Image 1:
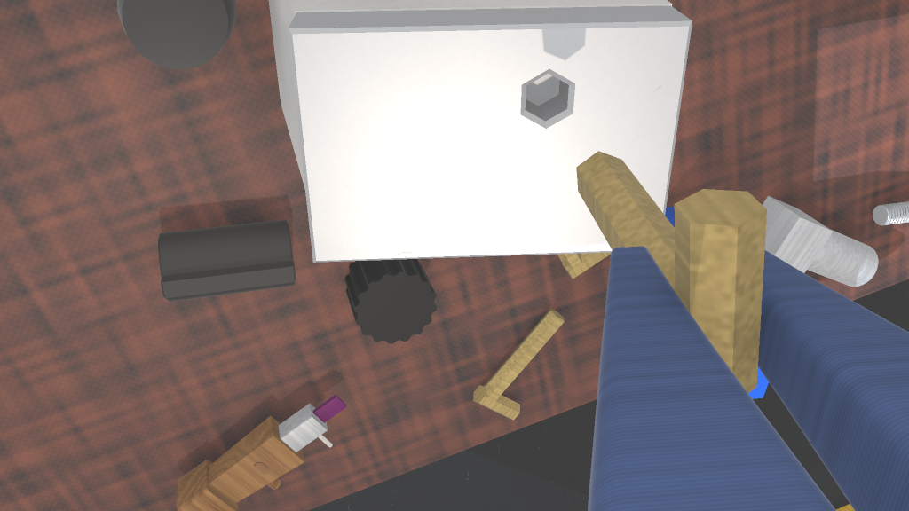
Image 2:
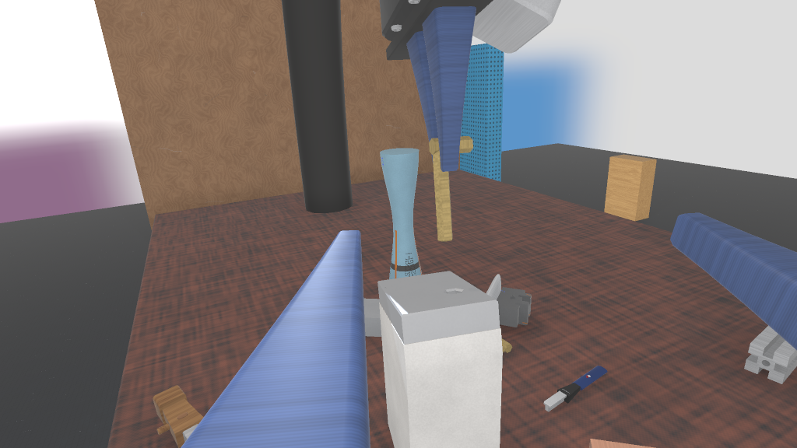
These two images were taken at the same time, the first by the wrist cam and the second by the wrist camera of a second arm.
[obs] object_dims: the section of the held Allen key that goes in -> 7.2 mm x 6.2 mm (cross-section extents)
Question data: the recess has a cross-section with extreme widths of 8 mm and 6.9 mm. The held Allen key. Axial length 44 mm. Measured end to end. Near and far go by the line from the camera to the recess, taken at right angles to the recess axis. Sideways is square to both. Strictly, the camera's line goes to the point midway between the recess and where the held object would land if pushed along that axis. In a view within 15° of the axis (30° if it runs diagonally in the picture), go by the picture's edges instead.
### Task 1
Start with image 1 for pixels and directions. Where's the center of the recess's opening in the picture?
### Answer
(547,99)

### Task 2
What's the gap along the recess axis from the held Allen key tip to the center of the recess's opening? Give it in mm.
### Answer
24 mm

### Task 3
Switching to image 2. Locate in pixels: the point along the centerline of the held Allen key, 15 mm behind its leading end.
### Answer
(443,206)

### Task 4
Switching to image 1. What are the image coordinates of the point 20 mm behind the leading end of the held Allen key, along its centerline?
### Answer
(644,242)

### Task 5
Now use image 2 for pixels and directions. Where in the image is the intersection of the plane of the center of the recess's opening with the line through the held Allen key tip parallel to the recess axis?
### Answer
(449,293)

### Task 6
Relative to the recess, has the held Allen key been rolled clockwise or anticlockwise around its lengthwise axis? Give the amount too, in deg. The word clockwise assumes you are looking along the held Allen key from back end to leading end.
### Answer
Anticlockwise, 7.9 degrees

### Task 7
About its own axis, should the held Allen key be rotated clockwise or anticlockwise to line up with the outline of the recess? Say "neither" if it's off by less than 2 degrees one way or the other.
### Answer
Clockwise

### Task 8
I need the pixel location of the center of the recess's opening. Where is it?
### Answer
(453,291)

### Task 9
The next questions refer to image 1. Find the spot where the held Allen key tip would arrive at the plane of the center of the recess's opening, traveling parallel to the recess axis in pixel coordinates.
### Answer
(565,114)

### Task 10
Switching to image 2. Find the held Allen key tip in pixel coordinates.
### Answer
(445,240)

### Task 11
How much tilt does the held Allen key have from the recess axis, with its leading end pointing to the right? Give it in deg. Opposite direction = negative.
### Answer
-1.3

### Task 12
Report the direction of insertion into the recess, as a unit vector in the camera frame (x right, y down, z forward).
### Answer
[0.10, 0.99, 0.12]

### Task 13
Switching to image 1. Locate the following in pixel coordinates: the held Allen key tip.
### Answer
(599,174)

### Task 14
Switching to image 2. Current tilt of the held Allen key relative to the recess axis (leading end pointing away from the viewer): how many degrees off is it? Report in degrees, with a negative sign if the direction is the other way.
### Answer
1.6

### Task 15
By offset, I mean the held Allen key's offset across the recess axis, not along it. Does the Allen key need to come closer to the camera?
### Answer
No.

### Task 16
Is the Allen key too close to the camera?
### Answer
Yes.

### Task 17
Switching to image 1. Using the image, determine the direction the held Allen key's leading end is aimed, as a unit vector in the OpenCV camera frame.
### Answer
[-0.09, -0.48, 0.87]

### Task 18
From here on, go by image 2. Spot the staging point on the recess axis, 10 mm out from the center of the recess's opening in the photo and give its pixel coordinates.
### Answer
(451,269)

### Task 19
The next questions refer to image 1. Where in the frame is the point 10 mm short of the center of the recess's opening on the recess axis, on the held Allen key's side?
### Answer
(558,120)
